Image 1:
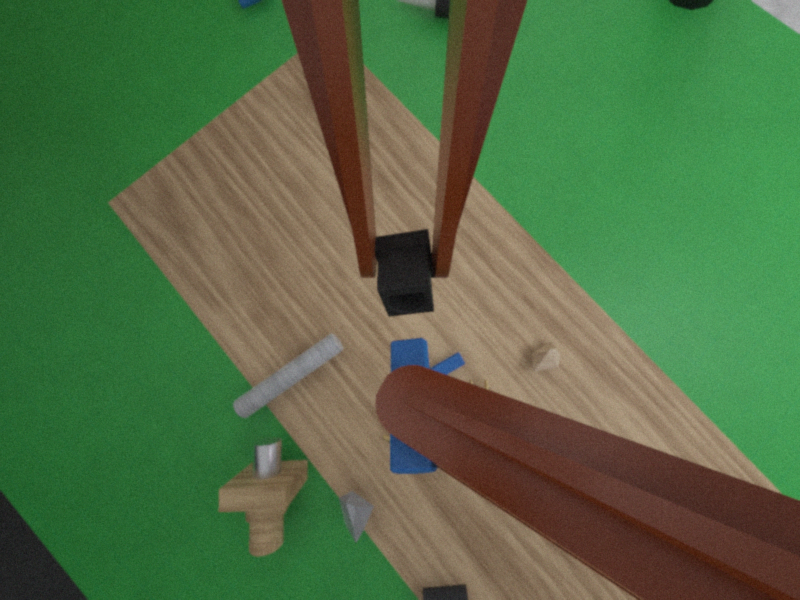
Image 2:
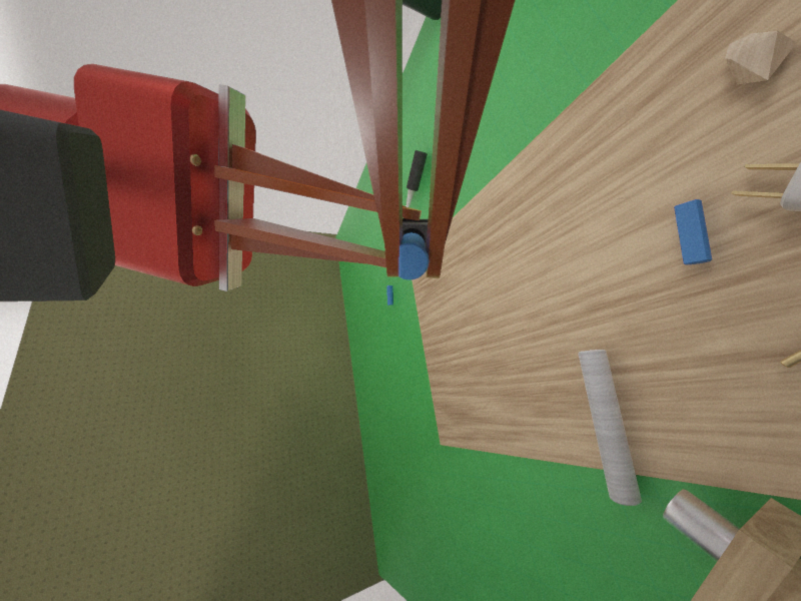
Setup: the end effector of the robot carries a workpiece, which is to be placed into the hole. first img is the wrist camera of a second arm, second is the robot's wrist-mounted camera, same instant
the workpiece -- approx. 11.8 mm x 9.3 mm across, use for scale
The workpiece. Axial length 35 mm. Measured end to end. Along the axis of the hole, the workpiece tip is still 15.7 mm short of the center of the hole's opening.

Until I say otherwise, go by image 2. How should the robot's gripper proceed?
It's lined up and straight, so guide it straight in.
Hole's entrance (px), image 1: [407, 302]
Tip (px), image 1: [408, 343]
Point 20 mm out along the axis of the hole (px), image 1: [409, 355]
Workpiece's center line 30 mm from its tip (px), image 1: [412, 448]
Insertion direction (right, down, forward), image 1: [-0.03, -0.82, 0.57]
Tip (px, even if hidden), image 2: [411, 247]
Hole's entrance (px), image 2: [411, 242]
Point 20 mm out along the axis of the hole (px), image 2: [411, 248]
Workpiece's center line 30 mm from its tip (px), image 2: [410, 259]
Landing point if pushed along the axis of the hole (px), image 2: [411, 242]
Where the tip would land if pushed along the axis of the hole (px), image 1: [407, 302]
